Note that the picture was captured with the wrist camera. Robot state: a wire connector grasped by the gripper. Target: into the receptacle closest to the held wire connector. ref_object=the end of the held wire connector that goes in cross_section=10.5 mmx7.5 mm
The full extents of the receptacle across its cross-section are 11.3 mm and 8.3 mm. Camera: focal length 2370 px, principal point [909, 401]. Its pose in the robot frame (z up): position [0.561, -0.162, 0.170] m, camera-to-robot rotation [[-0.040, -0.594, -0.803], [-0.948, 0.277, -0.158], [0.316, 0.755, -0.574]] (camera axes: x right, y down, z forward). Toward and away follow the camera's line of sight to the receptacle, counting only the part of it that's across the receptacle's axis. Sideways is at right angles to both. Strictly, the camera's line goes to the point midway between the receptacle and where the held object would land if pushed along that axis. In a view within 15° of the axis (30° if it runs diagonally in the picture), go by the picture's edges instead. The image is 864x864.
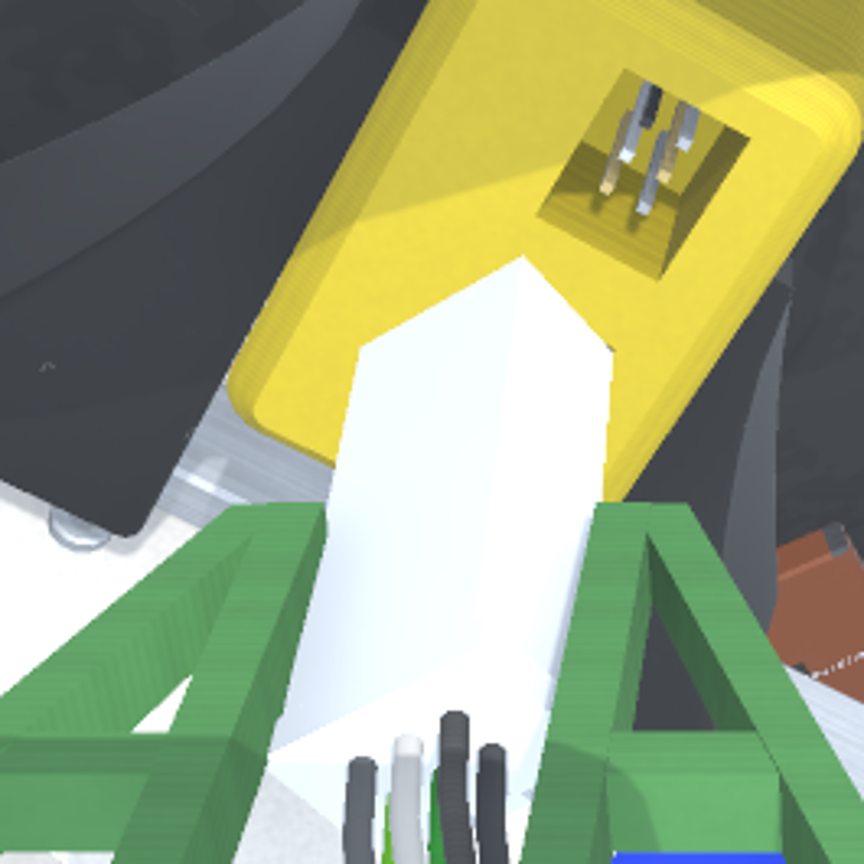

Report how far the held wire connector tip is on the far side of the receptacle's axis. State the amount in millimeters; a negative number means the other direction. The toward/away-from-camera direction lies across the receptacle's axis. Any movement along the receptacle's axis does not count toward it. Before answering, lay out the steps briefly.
Tip at [487, 346], receptacle at [641, 177]
Gap along the axis ≈ 18.3 mm
Pushed straight in, it lands at [546, 185]
Its miss has a component of 37.2 px to the far side
Scale that way ≈ 15.09 px/mm
Offset = 37.2 / 15.09 = 2.5 mm
Answer: 2.5
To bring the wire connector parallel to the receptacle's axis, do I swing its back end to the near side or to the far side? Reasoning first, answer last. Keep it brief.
Tip at [487, 346]
20 mm back along its center line: [447, 621]
If it were straight, that would be at [403, 577]
The difference has a component of 32.6 px to the far side
At about 17.36 px/mm, that's 32.6 / 17.36 = 1.9 mm
Its back end leans asin(1.9 / 20) = 5° that way, so its tip points to the near side
Answer: Near side
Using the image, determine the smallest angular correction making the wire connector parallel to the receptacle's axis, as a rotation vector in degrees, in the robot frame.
[-4, 8, -1]
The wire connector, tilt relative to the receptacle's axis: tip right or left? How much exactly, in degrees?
Left, 7°
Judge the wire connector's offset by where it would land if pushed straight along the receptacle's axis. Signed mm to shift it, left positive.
-5.1 mm
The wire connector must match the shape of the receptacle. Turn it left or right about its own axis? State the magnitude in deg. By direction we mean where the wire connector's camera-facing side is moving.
Left, 26°
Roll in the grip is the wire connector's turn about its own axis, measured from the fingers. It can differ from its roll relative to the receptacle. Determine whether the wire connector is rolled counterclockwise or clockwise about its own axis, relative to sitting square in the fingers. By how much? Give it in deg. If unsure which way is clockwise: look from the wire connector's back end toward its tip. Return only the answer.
Counterclockwise, 32°
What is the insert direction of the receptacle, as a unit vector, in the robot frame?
[-0.36, -0.32, -0.88]
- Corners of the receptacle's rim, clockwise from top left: [624, 67], [751, 138], [658, 282], [534, 216]
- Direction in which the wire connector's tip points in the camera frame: [-0.05, -0.64, 0.77]
